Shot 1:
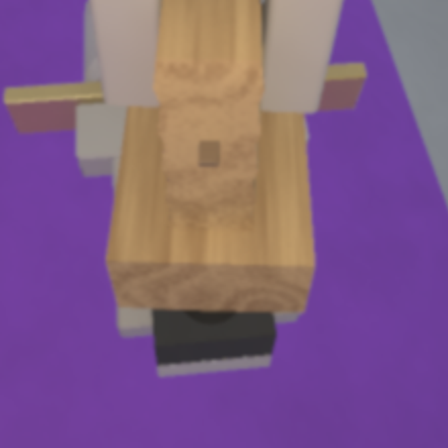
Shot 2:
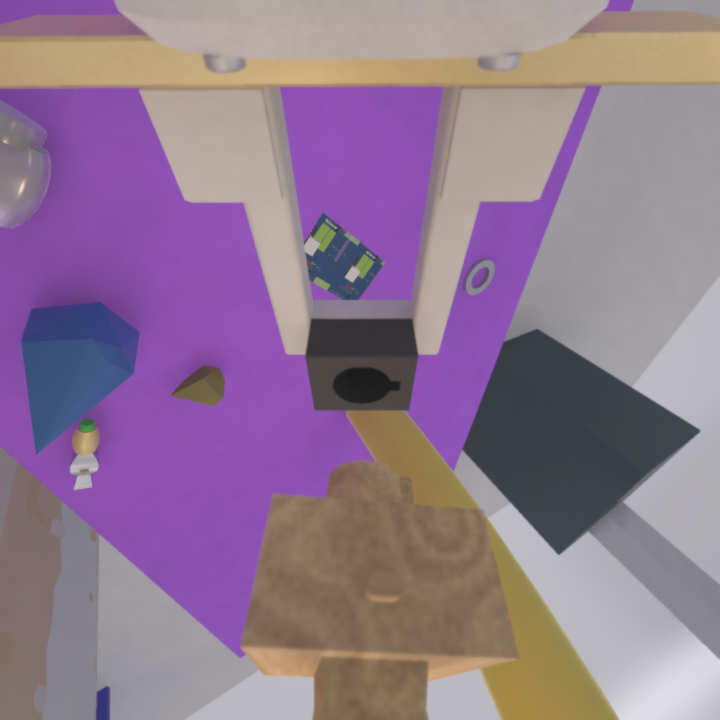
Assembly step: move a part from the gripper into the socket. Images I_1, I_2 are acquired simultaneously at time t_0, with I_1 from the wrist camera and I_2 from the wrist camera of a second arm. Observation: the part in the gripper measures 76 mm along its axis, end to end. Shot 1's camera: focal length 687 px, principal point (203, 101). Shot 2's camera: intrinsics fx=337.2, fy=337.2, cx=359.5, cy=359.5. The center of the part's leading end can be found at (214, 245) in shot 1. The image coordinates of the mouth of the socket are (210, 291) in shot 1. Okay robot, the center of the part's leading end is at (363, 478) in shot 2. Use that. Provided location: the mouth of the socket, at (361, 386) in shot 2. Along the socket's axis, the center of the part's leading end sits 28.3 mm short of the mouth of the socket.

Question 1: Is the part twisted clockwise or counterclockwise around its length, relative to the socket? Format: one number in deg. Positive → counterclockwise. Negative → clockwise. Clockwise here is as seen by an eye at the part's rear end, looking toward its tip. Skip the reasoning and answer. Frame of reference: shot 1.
-8

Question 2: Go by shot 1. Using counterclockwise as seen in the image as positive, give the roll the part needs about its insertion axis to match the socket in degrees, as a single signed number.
8

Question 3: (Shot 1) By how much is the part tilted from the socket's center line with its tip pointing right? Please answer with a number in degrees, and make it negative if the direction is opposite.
1

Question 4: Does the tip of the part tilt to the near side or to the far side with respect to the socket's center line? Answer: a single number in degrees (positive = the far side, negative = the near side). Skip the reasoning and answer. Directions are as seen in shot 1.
-3

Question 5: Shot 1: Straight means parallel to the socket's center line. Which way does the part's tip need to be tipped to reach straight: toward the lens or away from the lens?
Away from the lens, by 3°.
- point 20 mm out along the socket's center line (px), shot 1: (211, 258)
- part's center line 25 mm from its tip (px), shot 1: (213, 184)
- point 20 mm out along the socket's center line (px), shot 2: (361, 445)
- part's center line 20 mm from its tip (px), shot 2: (362, 571)
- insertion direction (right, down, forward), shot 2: [0.00, -0.72, 0.69]
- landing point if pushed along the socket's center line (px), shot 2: (363, 387)
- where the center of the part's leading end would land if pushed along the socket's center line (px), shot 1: (212, 293)

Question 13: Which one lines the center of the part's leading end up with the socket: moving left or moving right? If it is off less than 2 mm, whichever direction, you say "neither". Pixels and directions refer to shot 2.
neither
